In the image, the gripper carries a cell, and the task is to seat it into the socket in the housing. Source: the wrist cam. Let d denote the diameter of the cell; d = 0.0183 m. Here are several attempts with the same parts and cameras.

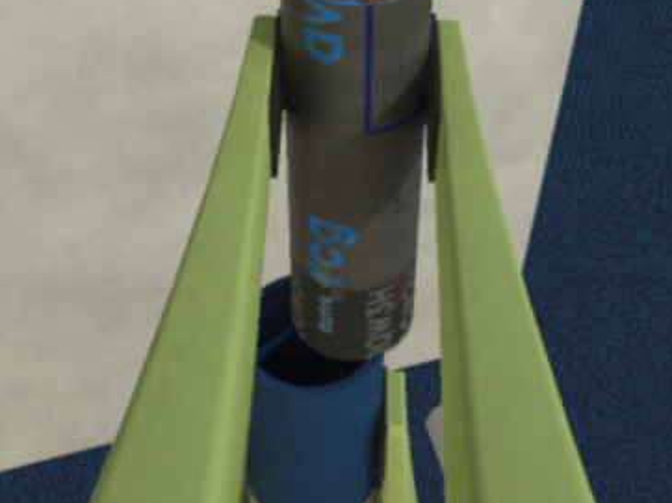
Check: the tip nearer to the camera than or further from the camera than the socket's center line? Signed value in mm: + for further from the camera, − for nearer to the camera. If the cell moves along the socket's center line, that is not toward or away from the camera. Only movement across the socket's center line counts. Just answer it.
0.5

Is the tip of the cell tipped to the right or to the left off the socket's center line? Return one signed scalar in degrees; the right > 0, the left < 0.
1

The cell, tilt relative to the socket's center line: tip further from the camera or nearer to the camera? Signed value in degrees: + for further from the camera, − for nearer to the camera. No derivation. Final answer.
-2

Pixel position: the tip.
[352, 312]

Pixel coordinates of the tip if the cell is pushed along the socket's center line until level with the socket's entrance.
[352, 328]

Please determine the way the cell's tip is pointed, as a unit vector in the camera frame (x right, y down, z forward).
[-0.01, 0.77, 0.64]

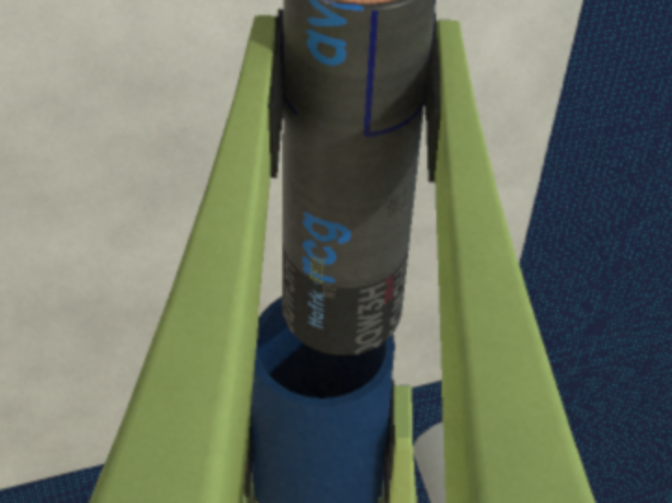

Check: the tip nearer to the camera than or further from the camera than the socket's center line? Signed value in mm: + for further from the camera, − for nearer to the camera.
0.9

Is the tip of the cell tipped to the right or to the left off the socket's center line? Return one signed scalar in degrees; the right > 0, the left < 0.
0

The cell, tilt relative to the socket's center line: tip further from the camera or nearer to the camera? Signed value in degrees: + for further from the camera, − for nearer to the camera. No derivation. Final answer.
1

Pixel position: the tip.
[342, 306]

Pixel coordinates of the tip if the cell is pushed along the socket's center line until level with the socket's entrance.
[340, 339]

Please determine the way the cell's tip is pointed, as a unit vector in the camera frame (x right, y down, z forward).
[-0.04, 0.75, 0.66]

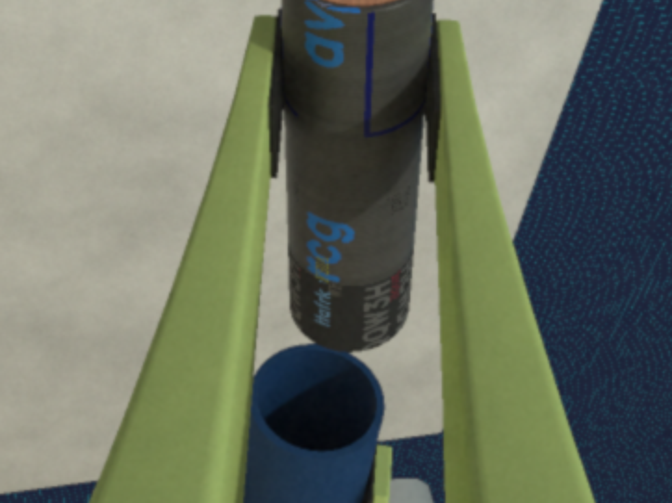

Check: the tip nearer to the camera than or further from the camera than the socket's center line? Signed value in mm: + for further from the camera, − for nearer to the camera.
-0.8

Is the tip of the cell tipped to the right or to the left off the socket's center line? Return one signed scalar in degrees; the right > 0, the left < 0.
6

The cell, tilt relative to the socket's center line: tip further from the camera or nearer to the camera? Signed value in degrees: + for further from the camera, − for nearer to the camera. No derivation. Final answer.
4

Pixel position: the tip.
[349, 303]

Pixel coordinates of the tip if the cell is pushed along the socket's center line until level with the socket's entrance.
[328, 405]

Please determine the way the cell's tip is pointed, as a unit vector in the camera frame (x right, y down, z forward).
[-0.02, 0.75, 0.67]

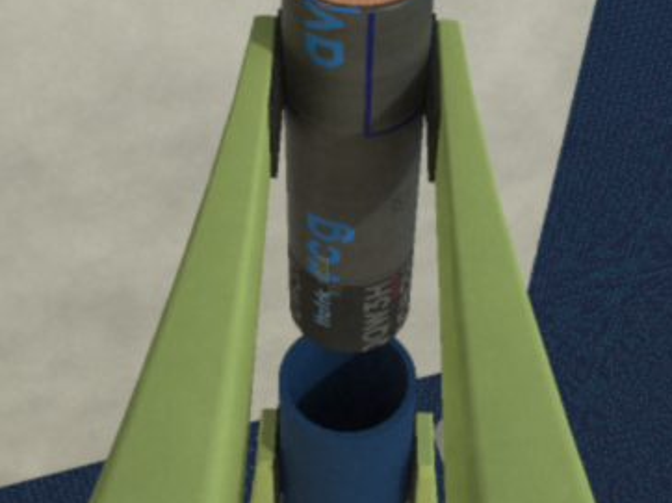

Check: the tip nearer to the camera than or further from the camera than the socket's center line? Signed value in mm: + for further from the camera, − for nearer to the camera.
0.0

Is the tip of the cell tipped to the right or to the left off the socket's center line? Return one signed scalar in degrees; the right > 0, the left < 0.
0

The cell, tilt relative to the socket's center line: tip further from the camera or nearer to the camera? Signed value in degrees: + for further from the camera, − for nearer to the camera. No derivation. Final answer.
0

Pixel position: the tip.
[349, 303]

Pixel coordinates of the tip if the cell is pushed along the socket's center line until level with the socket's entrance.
[347, 378]

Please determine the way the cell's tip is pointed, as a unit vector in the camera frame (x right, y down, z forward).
[-0.02, 0.75, 0.67]

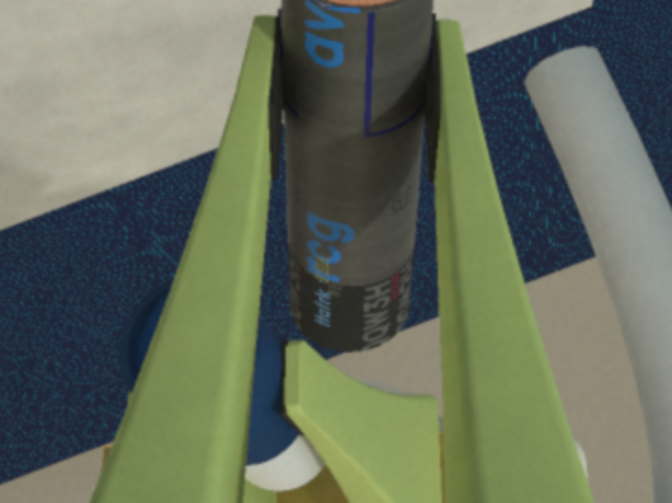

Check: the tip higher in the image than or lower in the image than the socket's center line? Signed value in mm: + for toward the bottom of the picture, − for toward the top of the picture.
-4.4

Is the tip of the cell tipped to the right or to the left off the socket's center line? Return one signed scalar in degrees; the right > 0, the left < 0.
-10

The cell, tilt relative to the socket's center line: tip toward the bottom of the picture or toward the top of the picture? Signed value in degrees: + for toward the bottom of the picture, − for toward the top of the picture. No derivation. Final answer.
20

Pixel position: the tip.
[349, 303]

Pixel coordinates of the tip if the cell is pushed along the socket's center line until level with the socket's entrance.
[353, 309]

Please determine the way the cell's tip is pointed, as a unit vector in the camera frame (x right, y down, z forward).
[-0.02, 0.75, 0.67]

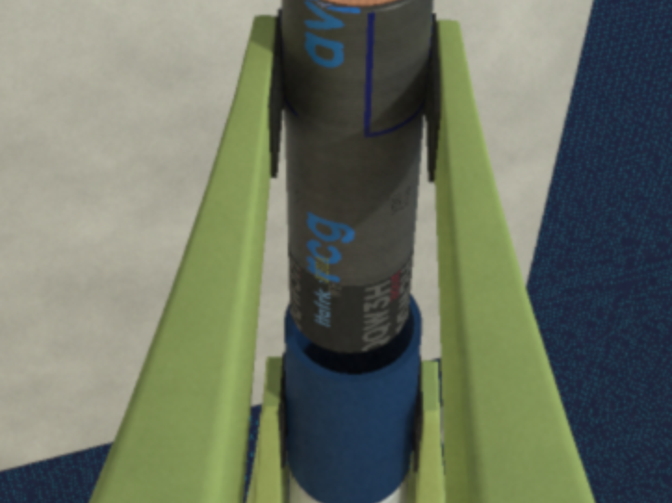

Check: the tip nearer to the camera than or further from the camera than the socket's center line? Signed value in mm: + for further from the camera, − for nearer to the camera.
-6.2

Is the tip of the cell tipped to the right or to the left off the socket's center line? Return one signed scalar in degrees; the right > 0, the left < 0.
0

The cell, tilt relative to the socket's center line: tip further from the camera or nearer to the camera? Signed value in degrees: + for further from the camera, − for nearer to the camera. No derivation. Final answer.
0

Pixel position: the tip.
[349, 303]

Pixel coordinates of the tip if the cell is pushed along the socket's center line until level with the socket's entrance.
[348, 354]

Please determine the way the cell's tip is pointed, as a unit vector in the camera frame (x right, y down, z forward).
[-0.02, 0.75, 0.67]
